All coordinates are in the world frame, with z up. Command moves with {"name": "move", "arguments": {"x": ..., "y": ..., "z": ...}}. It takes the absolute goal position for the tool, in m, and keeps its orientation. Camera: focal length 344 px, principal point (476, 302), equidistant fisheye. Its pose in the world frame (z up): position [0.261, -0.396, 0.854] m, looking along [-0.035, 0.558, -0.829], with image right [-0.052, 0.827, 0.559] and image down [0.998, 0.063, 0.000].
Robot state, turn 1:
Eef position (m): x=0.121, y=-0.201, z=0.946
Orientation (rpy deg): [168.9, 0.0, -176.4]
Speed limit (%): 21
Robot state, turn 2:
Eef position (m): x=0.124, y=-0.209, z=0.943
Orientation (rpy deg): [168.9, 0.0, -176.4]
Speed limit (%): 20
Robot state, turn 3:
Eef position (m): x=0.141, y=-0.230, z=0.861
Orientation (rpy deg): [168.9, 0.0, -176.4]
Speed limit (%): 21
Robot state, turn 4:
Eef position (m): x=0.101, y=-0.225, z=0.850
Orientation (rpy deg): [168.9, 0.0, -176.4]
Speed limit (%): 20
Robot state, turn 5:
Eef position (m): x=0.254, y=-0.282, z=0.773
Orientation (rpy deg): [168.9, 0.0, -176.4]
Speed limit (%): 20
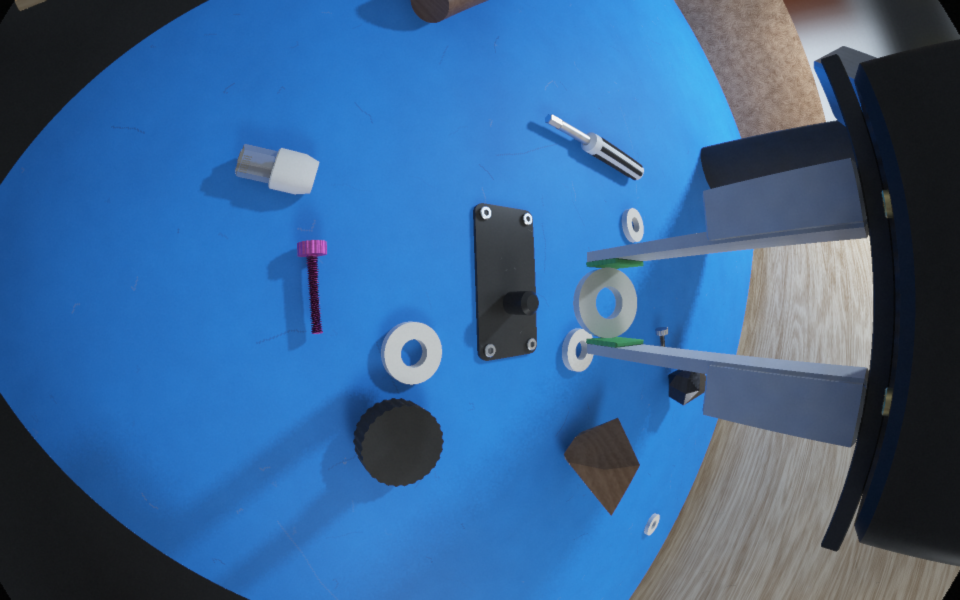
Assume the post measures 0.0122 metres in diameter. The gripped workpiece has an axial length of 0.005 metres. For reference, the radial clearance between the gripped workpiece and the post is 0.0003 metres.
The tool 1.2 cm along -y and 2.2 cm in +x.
{"name": "move", "arguments": {"x": 0.276, "y": -0.294, "z": 0.773}}

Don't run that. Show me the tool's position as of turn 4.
x=0.101, y=-0.225, z=0.850
